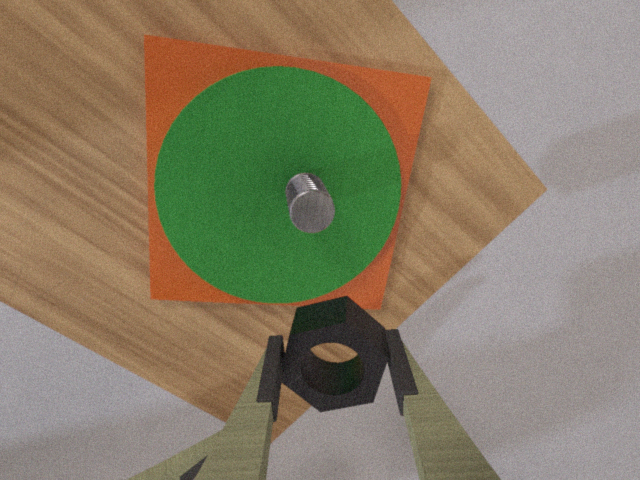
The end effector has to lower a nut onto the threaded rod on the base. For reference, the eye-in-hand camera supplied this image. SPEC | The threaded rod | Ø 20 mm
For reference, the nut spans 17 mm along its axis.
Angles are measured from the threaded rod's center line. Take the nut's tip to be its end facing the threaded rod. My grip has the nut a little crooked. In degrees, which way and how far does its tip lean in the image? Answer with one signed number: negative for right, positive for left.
-12°

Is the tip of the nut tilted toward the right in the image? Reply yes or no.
yes

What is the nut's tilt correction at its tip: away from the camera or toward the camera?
The tip needs 5° toward the camera.

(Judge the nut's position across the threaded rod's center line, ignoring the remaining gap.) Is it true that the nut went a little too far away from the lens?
Yes
